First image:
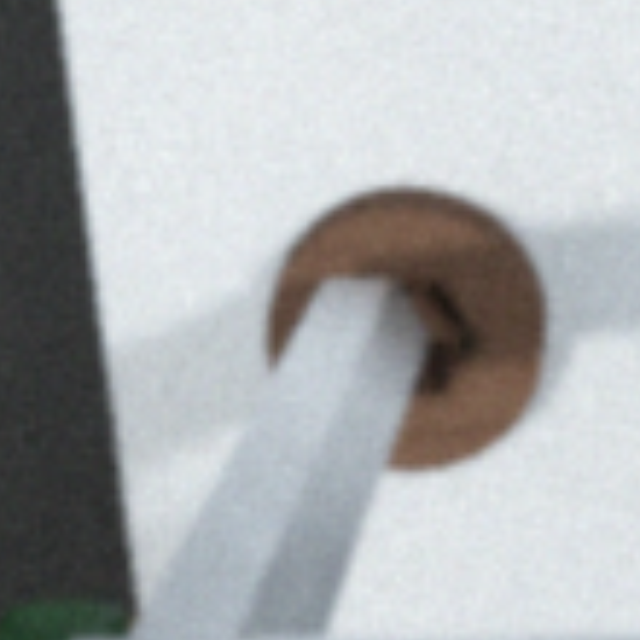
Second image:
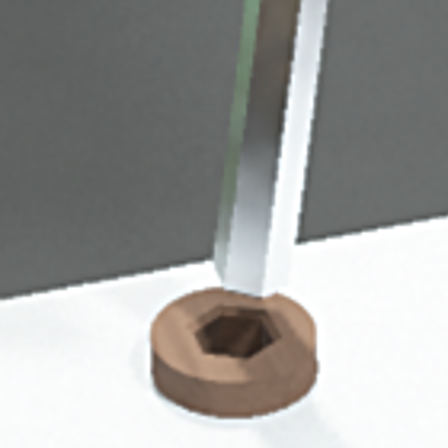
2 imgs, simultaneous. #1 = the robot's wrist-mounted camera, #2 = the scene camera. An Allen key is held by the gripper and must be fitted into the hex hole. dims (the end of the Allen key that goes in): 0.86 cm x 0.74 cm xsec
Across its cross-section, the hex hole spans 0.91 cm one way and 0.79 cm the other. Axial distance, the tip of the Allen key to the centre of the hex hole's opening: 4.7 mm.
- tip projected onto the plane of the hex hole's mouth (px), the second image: [251, 316]
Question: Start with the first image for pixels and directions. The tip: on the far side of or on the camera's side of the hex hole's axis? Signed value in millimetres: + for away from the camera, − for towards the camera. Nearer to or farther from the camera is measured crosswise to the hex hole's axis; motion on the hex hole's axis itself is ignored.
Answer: -2.1
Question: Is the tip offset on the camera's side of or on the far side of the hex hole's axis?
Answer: camera's side
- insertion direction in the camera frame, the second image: [0.08, 0.92, 0.38]
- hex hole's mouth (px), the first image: [404, 345]
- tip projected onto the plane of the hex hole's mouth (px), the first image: [370, 307]
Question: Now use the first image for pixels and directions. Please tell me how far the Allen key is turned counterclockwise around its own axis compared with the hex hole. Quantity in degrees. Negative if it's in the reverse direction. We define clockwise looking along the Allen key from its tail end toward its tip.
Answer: 0
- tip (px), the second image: [249, 280]
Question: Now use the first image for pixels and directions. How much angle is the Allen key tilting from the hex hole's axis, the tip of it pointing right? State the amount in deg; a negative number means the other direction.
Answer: 2
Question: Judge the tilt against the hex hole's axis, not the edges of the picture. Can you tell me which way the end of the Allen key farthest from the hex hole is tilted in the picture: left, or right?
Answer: Left
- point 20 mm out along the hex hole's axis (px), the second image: [225, 172]
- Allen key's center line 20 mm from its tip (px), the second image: [271, 117]
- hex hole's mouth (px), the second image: [233, 331]
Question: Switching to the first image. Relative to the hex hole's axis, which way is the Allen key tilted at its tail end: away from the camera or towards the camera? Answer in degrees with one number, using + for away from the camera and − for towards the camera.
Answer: -9
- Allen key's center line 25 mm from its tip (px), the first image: [316, 440]
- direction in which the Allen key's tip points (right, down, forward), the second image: [-0.07, 0.93, 0.35]
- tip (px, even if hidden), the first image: [363, 334]
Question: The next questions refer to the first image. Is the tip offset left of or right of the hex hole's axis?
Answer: left
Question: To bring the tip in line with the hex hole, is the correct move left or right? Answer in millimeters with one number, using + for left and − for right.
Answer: -2.7
